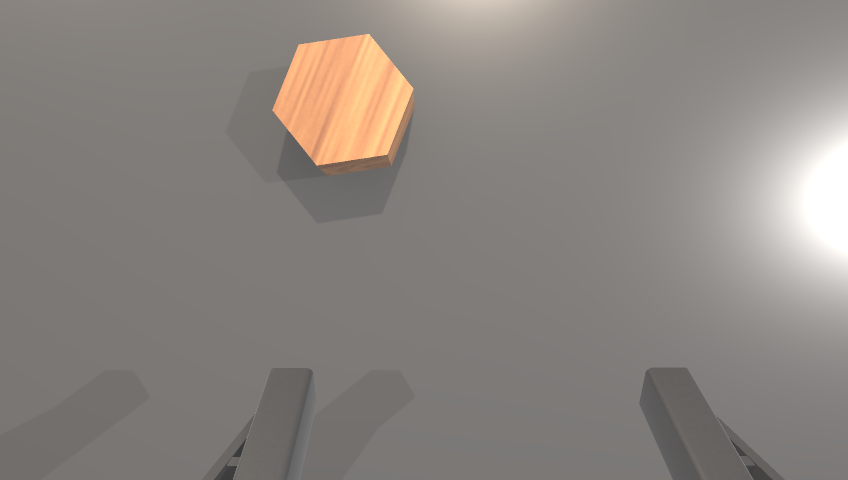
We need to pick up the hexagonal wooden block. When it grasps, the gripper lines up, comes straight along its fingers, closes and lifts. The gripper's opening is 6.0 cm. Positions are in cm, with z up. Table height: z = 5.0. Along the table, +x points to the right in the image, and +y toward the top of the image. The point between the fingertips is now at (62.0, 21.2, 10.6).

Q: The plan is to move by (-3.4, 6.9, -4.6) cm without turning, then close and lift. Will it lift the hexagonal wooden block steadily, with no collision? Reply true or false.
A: true

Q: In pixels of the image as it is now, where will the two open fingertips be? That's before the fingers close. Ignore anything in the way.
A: (216, 87) and (444, 87)
